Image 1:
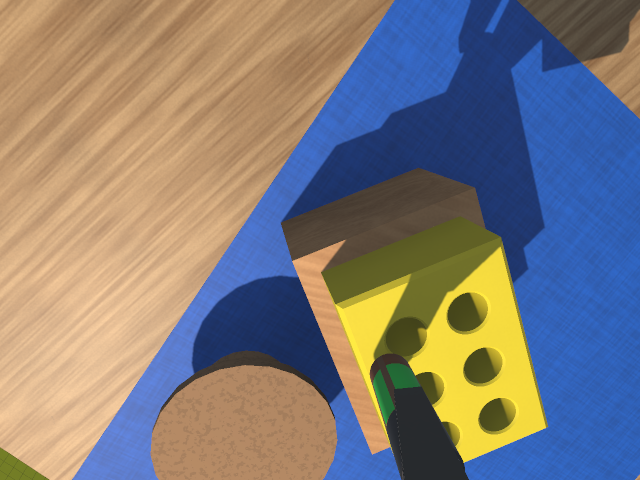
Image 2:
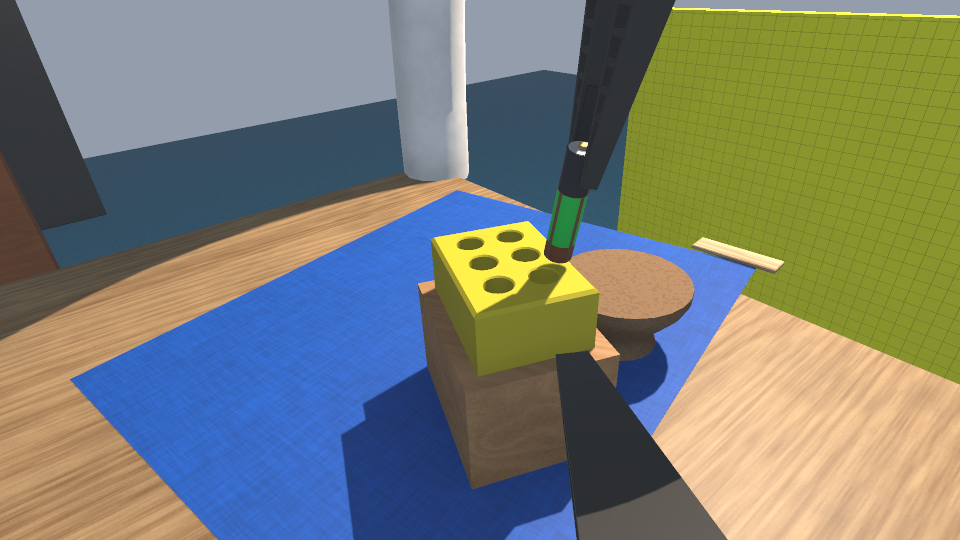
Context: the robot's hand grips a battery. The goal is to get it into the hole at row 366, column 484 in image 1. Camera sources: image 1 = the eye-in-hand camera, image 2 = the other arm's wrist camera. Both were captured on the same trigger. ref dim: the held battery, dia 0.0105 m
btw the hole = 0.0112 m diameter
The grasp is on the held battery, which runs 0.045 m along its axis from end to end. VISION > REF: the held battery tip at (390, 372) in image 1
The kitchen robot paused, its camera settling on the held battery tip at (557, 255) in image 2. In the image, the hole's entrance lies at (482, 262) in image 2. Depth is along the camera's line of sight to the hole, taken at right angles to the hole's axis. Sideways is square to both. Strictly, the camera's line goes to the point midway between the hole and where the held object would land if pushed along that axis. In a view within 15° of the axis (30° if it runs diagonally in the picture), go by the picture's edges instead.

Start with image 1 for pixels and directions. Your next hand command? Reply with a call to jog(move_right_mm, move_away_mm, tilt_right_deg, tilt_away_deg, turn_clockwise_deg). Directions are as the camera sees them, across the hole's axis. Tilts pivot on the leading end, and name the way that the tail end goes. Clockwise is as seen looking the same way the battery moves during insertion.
jog(20.9, 19.1, 0, 13, 0)
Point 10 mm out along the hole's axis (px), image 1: (503, 387)
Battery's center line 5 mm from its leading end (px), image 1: (393, 380)
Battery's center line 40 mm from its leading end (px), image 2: (580, 159)
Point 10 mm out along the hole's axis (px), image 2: (481, 239)
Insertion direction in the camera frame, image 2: [0.04, 0.87, 0.50]
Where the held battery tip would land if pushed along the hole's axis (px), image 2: (557, 265)
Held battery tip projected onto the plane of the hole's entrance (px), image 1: (385, 363)
